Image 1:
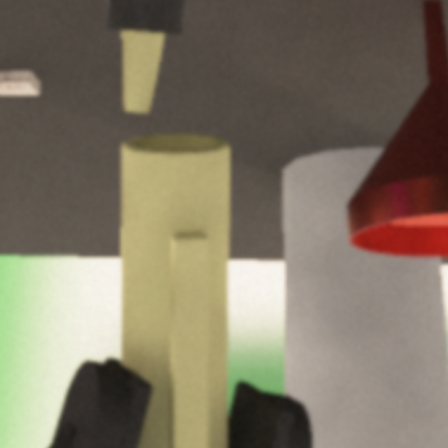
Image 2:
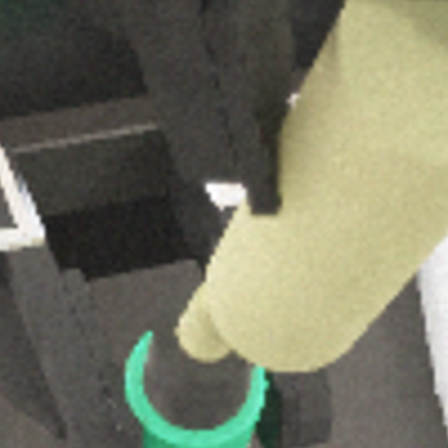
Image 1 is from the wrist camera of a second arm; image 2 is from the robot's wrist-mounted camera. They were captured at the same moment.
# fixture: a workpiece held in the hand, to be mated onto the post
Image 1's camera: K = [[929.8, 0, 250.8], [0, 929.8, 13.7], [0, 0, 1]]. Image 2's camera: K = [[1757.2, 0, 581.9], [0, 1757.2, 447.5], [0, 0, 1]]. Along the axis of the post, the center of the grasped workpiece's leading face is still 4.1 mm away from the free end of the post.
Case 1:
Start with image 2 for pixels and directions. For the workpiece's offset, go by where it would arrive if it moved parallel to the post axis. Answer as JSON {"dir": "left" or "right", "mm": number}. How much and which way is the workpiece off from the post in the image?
{"dir": "right", "mm": 6}

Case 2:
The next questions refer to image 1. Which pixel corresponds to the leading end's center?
(176, 142)

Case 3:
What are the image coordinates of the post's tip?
(136, 110)

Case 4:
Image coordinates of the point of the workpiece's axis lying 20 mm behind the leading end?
(175, 285)

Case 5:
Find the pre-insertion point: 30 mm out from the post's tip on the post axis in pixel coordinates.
(116, 334)

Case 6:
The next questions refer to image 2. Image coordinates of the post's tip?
(215, 297)

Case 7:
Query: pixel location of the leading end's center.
(286, 294)

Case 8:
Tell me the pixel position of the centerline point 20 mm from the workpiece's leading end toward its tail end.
(336, 222)

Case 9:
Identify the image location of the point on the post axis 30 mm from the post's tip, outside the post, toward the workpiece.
(244, 168)

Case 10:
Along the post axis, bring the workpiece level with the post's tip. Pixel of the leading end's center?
(281, 309)

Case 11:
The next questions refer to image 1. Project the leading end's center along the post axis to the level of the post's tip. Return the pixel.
(178, 112)

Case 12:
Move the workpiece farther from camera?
No

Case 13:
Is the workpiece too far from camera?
Yes

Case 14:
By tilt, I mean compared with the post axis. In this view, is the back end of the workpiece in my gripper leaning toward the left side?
No

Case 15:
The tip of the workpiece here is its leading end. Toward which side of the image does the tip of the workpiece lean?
Left
